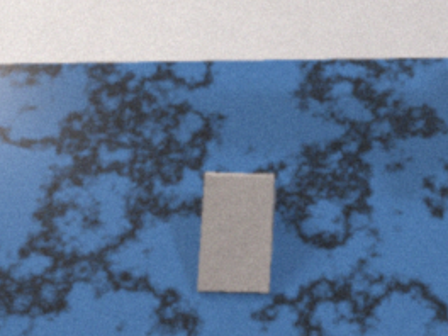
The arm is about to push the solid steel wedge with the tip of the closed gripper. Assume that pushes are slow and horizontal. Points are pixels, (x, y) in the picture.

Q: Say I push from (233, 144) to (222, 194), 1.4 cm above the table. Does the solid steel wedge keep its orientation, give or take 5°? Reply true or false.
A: false
